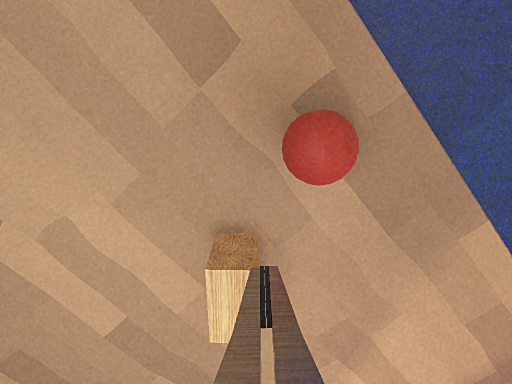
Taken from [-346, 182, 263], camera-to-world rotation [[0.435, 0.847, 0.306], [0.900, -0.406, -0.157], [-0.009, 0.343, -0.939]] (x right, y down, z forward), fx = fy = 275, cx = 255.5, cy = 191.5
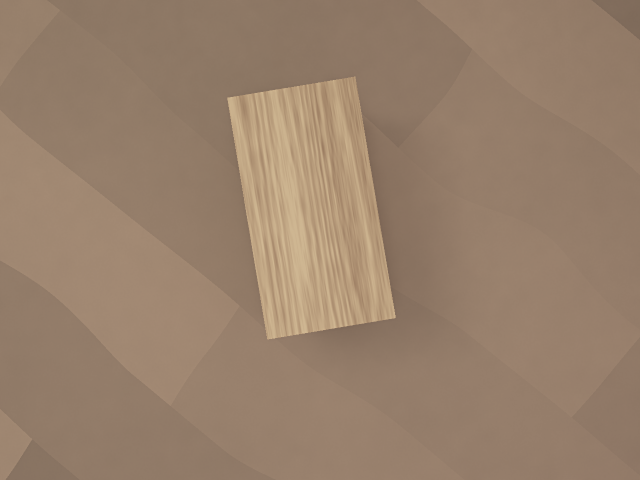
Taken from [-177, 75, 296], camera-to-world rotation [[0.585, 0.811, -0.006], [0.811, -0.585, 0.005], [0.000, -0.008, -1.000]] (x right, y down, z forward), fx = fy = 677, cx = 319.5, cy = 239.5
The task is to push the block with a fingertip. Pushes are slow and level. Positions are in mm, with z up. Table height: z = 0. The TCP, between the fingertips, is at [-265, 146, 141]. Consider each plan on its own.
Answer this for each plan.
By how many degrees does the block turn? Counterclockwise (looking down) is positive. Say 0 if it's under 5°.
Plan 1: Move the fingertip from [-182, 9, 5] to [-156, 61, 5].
35
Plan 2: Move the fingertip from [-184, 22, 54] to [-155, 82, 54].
47
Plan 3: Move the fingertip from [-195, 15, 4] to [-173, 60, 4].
27
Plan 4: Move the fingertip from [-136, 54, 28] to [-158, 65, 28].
0
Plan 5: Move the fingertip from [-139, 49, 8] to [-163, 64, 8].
0
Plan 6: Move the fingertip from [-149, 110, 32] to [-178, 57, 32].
-51
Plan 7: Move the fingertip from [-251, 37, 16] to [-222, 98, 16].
-36
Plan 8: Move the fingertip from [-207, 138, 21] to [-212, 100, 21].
27
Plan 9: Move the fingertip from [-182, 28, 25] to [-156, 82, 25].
51
